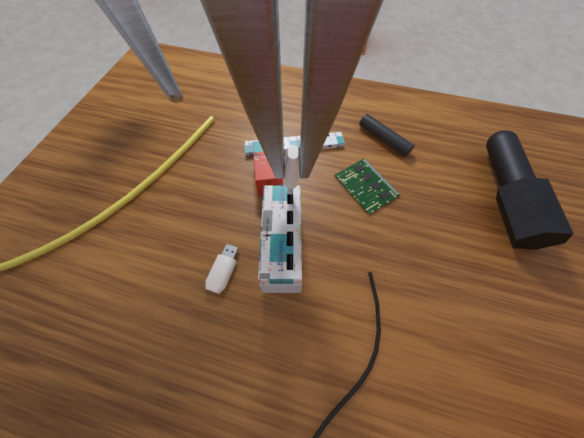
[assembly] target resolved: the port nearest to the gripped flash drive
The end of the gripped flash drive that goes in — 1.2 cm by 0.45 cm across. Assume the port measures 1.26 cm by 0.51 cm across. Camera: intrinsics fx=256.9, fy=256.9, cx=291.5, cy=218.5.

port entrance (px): (290, 197)
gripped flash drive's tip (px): (290, 188)
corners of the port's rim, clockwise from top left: (287, 191), (293, 191), (293, 204), (287, 204)
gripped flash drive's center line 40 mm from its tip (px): (292, 155)
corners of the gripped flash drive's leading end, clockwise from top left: (287, 182), (292, 182), (292, 194), (287, 194)
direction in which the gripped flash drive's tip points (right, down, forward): [-0.05, 0.47, 0.88]
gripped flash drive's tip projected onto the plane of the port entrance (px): (290, 193)
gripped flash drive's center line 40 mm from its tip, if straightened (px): (289, 156)
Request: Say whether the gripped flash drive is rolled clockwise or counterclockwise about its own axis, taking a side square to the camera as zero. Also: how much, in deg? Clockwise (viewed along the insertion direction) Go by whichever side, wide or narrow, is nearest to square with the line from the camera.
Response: counterclockwise, 3.6 degrees
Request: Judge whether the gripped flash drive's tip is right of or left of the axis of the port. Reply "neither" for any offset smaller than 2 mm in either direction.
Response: neither
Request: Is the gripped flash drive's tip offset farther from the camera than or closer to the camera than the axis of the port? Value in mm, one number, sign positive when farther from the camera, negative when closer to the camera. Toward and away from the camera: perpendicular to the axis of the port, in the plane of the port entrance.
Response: 4
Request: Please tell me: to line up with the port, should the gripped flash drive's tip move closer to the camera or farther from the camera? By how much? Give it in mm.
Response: closer, 4 mm
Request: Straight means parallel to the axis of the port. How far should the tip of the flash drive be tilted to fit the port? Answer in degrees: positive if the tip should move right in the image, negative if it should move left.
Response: +3.0°
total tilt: 3.3 degrees
